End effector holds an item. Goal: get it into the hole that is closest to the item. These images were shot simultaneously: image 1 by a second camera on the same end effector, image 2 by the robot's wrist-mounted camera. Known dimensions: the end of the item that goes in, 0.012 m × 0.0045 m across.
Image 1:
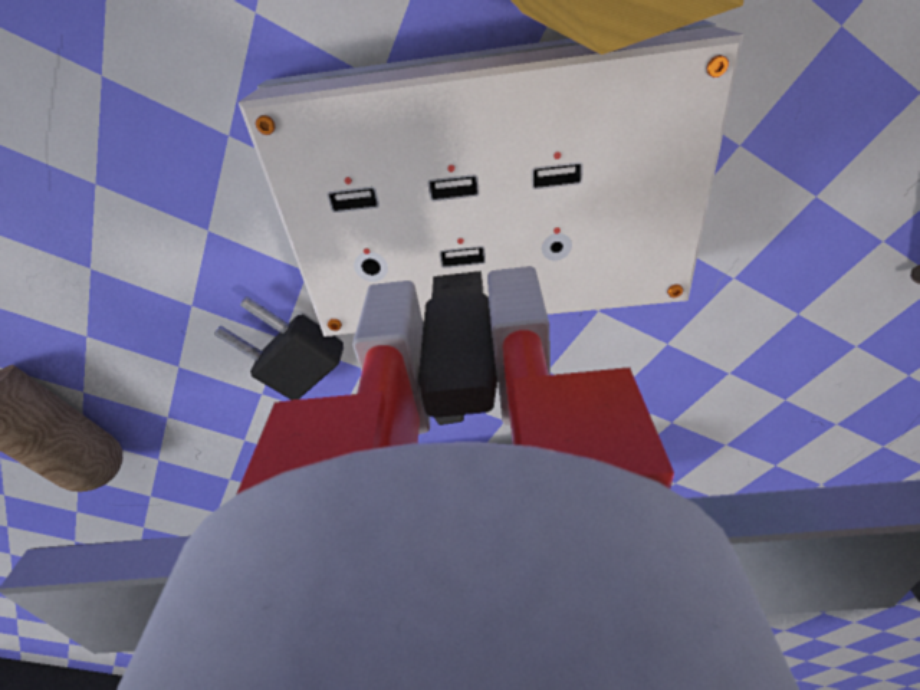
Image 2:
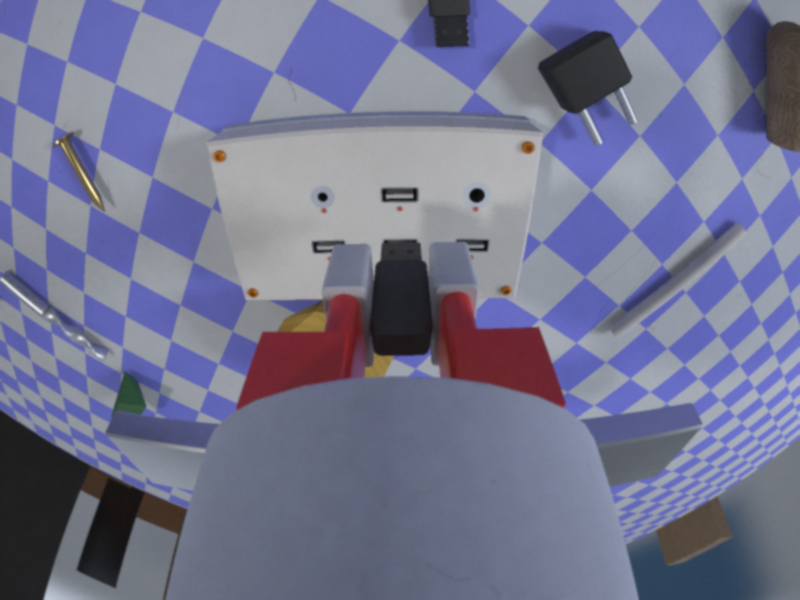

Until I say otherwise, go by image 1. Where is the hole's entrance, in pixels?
(462, 257)

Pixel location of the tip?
(458, 280)

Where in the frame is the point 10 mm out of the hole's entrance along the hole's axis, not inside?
(462, 274)

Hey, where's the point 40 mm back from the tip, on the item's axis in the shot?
(458, 395)

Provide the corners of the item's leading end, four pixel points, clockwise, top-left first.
(432, 275), (481, 269), (483, 285), (435, 291)

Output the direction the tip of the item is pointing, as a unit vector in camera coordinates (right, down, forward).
[0.00, -0.62, 0.78]

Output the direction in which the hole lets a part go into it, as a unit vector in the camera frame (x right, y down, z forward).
[0.00, -0.62, 0.78]

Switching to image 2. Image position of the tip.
(401, 248)

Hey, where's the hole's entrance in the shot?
(399, 194)

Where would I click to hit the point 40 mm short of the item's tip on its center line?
(401, 339)

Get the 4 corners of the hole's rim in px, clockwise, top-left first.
(381, 188), (417, 188), (417, 201), (382, 201)

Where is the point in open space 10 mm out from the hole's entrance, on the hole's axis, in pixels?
(399, 206)

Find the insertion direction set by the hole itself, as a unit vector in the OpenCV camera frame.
[0.00, -0.62, 0.78]

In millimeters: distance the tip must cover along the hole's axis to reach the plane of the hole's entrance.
25 mm

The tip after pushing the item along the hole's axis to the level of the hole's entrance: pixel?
(401, 213)

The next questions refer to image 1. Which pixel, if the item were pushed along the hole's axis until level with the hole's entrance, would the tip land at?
(458, 235)

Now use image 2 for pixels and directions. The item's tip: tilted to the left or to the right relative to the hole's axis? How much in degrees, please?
0°

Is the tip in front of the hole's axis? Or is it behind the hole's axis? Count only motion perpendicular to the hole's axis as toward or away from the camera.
Behind

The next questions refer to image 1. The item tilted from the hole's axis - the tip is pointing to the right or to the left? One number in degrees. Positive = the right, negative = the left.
0
